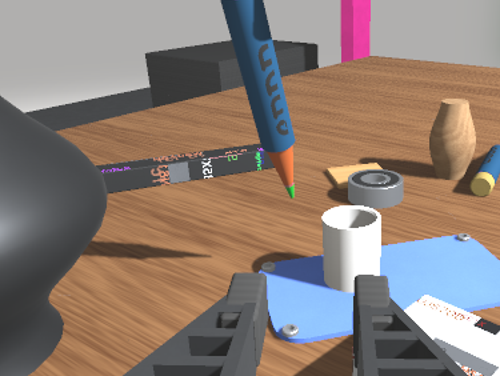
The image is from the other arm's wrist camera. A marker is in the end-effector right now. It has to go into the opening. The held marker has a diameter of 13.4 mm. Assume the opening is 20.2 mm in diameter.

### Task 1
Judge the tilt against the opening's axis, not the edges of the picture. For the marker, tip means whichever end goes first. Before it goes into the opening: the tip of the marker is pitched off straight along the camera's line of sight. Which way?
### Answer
Away from the lens
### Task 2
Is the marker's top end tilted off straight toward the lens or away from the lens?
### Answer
Toward the lens, 17 degrees.
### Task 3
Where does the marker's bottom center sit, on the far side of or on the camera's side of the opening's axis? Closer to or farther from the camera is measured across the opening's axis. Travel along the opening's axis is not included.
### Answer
far side
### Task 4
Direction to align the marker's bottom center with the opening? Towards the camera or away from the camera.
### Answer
towards
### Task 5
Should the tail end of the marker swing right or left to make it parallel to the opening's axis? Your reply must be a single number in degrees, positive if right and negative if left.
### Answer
8
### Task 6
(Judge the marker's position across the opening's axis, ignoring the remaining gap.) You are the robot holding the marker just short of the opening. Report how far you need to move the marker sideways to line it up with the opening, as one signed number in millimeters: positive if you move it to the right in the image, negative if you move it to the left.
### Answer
+24.9 mm
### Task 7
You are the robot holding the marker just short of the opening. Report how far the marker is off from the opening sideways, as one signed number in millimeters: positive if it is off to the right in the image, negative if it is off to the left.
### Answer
-24.9 mm
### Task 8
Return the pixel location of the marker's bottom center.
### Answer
(292, 197)
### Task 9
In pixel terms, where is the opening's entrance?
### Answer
(351, 216)
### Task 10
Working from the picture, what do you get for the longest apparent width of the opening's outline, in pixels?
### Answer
47 px
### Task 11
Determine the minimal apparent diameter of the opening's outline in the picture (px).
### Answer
20 px
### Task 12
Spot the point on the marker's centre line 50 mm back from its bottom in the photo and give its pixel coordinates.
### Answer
(265, 94)
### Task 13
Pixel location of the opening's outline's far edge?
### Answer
(350, 207)
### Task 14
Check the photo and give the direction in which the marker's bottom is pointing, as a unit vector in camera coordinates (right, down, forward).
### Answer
[0.12, 0.74, 0.66]
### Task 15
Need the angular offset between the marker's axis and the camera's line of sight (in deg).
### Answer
51 deg
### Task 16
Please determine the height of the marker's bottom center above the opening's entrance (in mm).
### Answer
7.3 mm
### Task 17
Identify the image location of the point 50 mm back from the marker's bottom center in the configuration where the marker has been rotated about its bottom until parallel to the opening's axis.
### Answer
(285, 78)
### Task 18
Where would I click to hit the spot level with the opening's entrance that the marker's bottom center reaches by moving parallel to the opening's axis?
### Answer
(293, 212)
